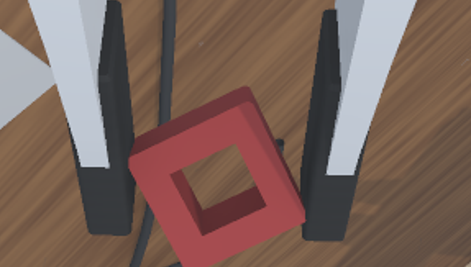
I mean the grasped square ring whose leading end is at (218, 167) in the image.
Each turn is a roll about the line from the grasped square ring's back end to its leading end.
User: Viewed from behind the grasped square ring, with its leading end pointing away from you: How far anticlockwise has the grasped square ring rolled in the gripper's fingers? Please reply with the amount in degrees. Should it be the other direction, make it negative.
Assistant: 28
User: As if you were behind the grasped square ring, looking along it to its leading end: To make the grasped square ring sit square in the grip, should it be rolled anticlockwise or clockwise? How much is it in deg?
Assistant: Clockwise, 28°
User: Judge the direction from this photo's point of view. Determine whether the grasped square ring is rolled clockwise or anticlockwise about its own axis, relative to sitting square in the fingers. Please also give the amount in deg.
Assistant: Anticlockwise, 28°
